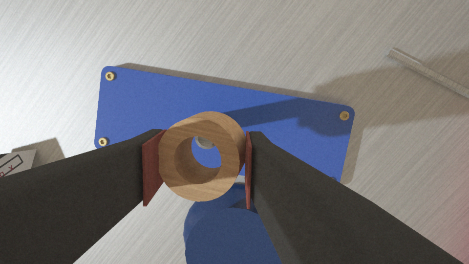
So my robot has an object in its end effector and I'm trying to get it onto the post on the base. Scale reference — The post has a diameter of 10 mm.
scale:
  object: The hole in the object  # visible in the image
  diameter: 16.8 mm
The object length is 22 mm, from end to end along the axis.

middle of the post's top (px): (206, 138)
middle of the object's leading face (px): (211, 147)
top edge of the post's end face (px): (206, 129)
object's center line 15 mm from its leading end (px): (202, 156)
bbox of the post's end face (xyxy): [197, 129, 214, 146]
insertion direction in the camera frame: [0.06, -0.15, 0.99]
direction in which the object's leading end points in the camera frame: [0.16, -0.16, 0.97]
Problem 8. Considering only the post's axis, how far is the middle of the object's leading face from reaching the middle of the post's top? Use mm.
Can't tell exactly when looking along the axis: about 0 to 13 mm. A look from the side would help.
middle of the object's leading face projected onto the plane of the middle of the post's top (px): (212, 146)
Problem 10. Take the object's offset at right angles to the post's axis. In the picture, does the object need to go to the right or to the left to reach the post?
It needs to go to the left.
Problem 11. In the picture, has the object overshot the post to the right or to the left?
It has overshot to the right.
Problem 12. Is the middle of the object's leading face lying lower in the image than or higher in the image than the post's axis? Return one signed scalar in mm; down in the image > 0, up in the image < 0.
+3.3
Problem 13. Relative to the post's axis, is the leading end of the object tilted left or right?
right
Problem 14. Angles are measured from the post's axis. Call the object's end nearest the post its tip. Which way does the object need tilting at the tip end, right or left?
Left
